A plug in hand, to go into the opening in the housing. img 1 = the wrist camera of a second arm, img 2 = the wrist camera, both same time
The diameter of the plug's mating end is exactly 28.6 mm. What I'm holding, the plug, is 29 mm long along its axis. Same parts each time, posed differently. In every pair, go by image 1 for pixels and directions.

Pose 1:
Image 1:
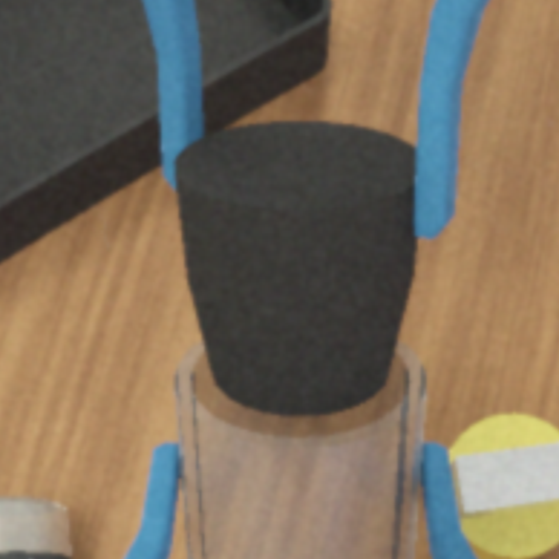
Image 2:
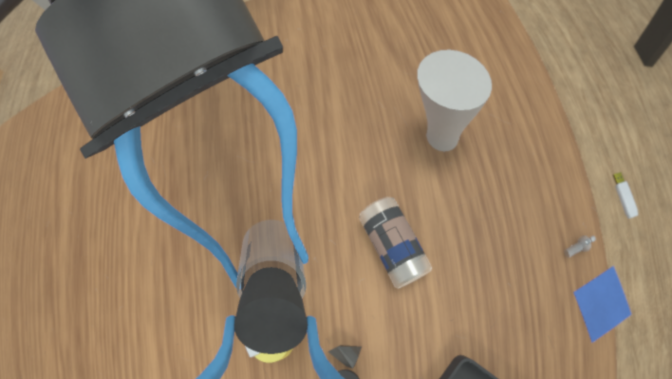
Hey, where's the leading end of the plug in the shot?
(300, 367)
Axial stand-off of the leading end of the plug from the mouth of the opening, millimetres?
1.2 mm

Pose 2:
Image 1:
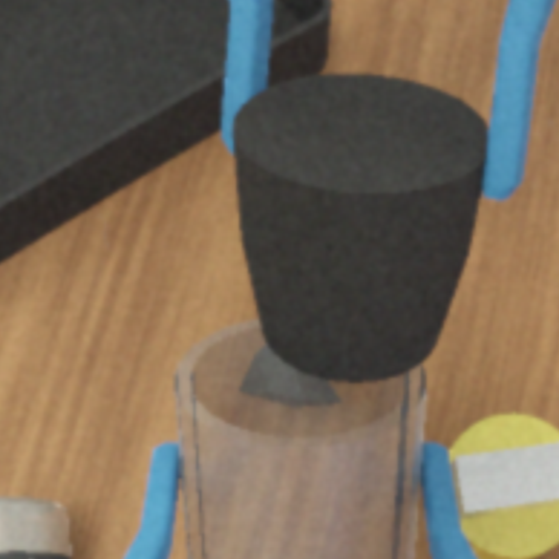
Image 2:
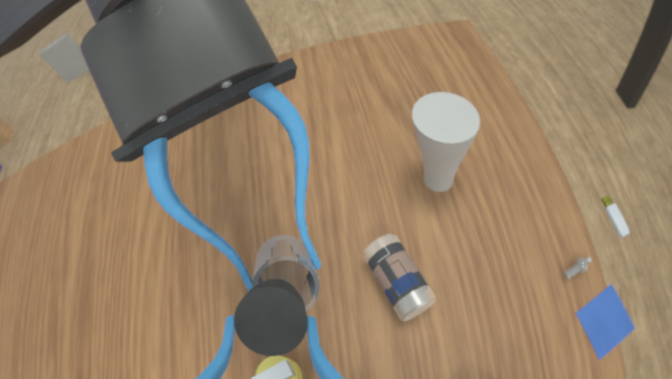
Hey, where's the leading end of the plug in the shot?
(350, 324)
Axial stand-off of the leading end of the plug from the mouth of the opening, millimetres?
6.4 mm

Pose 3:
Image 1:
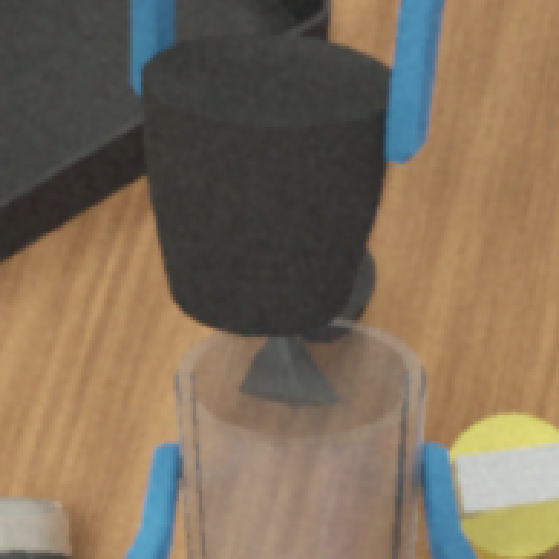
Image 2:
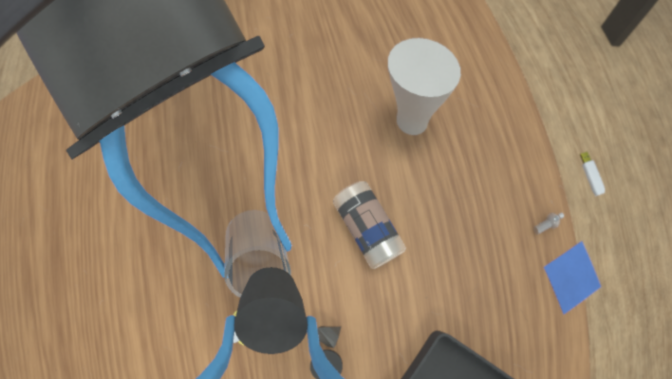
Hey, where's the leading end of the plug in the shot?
(259, 286)
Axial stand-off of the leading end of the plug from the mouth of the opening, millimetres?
12.0 mm

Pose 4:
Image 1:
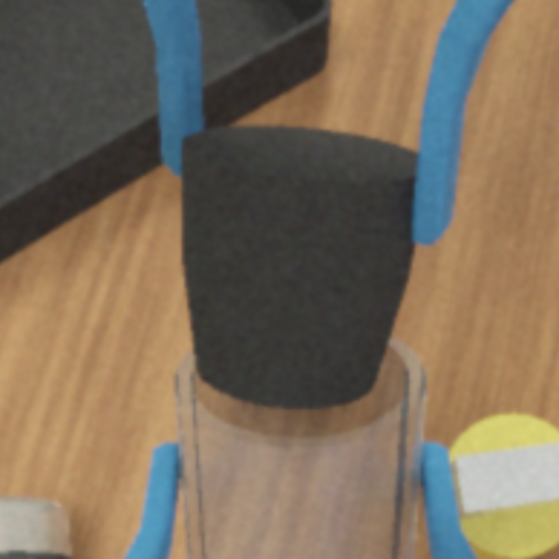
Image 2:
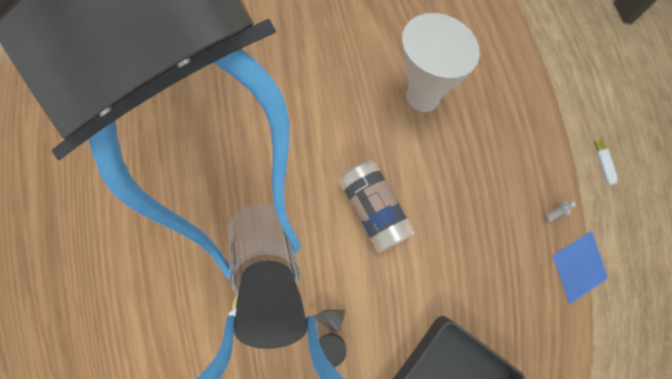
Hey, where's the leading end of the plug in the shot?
(285, 370)
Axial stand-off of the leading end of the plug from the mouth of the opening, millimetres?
2.1 mm

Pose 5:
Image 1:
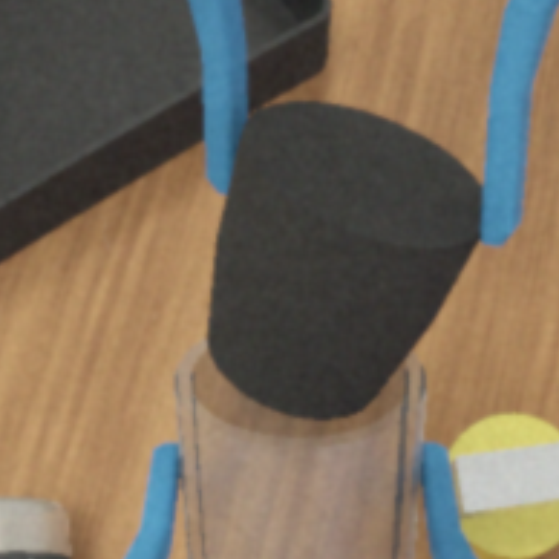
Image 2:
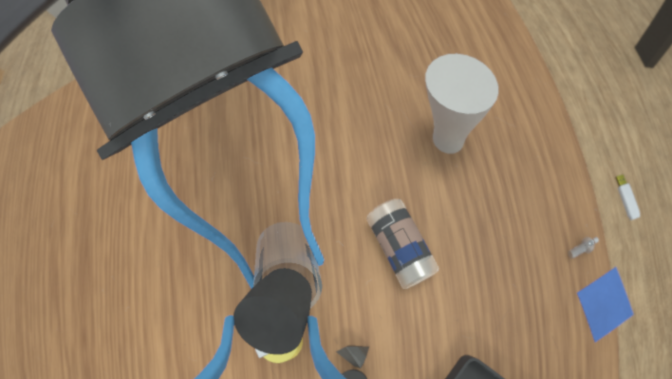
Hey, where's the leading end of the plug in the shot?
(294, 356)
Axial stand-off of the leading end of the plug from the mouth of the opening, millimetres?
4.0 mm

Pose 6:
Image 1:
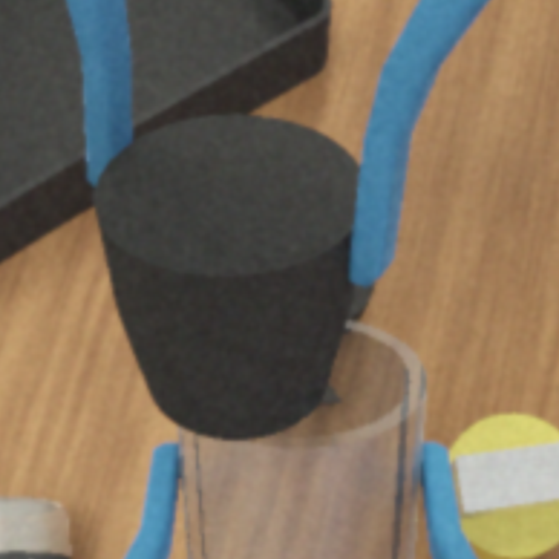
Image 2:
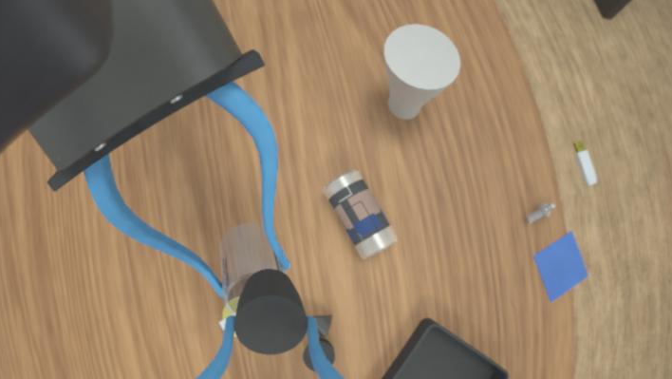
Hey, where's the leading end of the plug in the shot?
(237, 371)
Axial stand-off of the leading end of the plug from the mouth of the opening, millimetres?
3.0 mm
